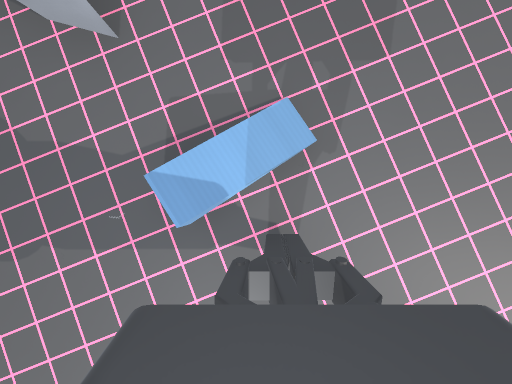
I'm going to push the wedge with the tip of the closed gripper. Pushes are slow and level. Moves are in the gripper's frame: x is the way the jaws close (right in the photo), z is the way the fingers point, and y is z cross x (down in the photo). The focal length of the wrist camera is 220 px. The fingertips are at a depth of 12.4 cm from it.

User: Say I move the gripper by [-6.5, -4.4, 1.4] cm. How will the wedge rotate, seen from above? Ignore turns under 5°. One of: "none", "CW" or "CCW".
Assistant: CW
